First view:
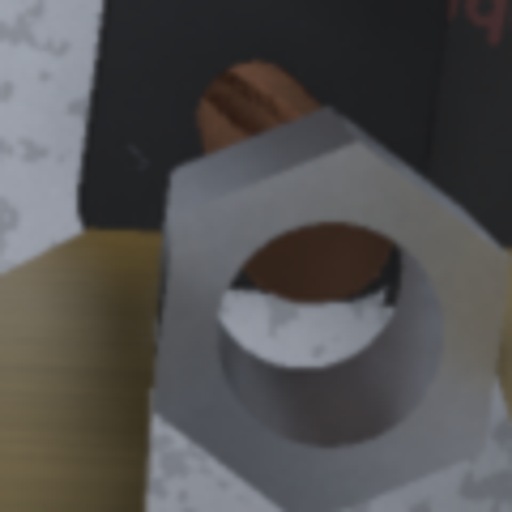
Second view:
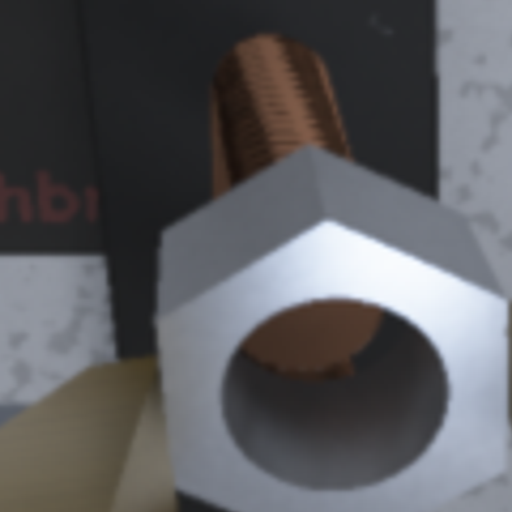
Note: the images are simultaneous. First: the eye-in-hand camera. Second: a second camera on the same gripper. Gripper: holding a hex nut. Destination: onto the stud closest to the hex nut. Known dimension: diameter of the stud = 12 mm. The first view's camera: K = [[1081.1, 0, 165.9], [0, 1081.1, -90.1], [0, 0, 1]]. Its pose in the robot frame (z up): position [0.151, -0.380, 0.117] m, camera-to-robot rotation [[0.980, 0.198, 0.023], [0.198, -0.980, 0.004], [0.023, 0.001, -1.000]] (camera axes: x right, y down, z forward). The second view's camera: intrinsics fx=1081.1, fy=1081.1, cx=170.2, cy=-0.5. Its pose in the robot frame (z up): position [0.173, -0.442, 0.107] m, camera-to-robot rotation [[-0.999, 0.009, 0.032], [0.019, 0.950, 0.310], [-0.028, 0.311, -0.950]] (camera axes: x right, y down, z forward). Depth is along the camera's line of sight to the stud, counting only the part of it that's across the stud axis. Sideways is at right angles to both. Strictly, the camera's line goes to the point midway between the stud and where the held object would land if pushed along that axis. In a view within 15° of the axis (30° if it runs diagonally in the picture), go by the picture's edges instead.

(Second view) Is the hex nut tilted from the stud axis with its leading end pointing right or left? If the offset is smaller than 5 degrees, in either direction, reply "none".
none
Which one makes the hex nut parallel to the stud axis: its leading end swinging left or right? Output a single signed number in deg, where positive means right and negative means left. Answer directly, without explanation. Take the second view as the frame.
0
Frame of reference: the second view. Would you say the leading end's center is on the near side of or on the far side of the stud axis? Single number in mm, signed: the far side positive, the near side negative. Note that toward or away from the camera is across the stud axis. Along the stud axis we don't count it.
-2.3
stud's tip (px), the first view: [313, 223]
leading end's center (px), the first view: [305, 271]
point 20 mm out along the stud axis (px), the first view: [376, 338]
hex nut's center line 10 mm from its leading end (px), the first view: [330, 333]
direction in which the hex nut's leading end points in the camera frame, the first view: [-0.02, -0.02, 1.00]
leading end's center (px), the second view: [315, 297]
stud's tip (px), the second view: [302, 302]
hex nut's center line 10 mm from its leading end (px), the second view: [334, 395]
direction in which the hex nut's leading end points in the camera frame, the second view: [0.02, -0.29, 0.96]
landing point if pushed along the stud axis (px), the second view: [311, 271]
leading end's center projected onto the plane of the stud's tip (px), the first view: [298, 256]
